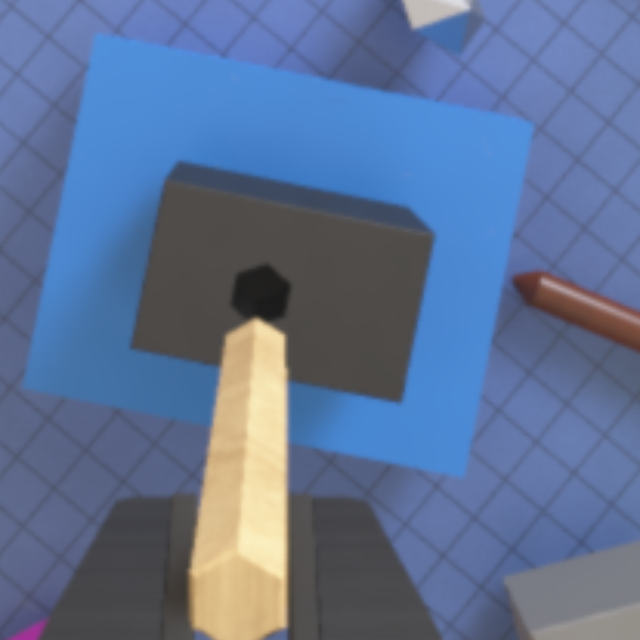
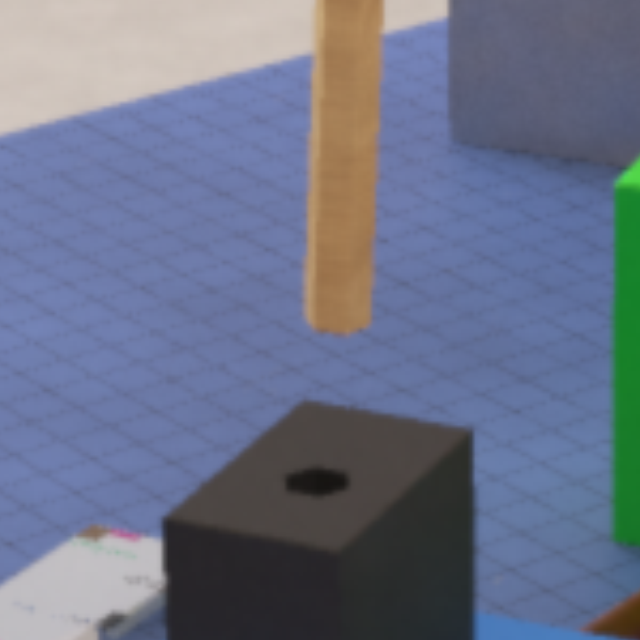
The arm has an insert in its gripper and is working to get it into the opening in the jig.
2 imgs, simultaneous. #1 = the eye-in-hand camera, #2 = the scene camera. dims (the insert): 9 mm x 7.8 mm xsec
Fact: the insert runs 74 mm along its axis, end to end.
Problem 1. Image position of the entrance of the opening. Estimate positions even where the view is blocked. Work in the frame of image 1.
[260, 295]

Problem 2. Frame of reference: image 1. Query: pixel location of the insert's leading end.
[255, 351]

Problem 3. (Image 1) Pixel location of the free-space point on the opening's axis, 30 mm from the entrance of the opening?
[261, 335]

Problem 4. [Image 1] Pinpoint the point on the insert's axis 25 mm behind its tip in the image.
[251, 410]

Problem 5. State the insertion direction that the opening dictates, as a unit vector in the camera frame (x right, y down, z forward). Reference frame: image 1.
[-0.01, 0.02, 1.00]

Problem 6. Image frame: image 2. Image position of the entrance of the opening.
[317, 482]

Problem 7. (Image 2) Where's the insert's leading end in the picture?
[337, 323]

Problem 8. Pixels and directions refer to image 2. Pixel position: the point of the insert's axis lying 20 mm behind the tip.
[342, 181]

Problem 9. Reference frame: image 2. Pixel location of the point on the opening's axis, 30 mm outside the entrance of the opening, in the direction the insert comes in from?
[312, 272]

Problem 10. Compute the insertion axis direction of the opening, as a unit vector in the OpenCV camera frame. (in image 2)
[0.03, 0.91, 0.40]

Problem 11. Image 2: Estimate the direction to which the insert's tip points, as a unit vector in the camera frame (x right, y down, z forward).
[-0.03, 0.90, 0.43]

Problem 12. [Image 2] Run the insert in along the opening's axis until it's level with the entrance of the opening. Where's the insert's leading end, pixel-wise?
[341, 486]

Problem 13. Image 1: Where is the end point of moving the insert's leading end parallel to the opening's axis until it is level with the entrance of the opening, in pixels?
[256, 317]

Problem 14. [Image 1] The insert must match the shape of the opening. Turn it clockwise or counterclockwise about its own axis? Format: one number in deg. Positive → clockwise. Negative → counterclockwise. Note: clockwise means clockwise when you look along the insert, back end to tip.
11.0

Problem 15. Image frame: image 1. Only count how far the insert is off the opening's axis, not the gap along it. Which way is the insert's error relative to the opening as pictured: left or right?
Left

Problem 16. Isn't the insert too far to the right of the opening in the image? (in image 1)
No

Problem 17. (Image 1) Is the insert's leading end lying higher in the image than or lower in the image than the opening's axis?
Lower

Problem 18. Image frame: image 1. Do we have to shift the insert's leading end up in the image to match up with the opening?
Yes

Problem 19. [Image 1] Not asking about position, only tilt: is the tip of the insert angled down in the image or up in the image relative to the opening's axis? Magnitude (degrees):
3.5° up

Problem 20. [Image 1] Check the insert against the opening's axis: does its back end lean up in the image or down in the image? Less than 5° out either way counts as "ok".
ok

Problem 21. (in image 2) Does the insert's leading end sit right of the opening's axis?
Yes

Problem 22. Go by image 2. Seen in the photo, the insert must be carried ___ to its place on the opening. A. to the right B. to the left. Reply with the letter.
B
